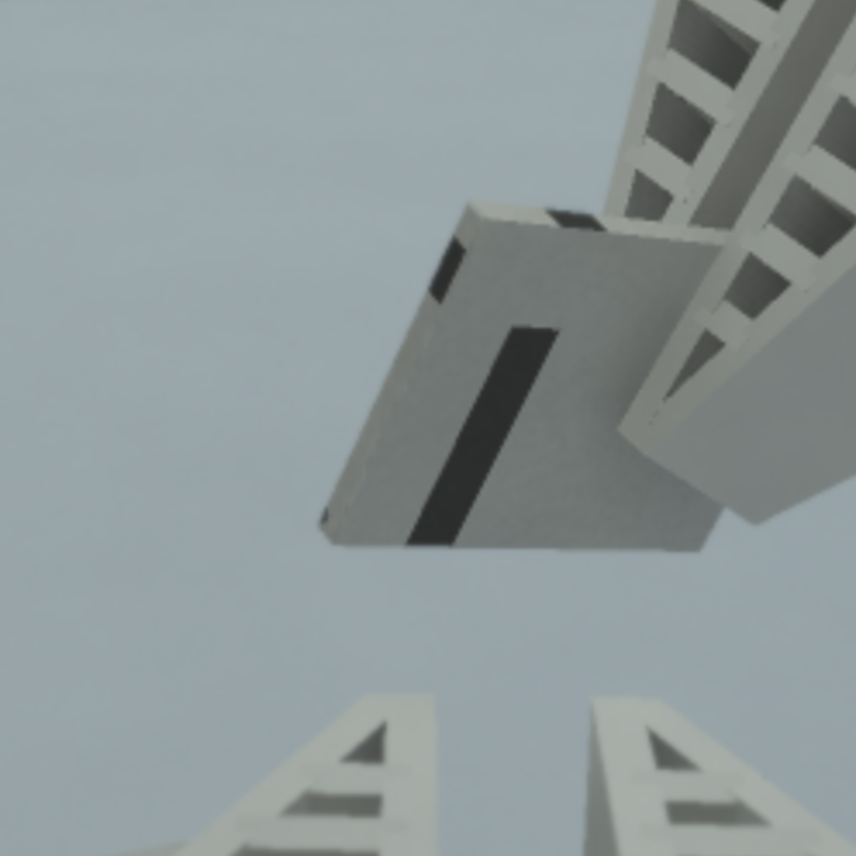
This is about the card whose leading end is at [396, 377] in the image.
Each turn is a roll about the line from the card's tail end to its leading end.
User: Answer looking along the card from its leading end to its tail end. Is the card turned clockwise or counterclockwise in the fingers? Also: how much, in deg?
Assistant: 6 degrees clockwise

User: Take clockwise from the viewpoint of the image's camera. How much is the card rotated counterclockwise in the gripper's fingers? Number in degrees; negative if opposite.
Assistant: -6

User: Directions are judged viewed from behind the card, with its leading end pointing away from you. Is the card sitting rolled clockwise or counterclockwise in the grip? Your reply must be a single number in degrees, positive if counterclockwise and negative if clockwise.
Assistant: 6
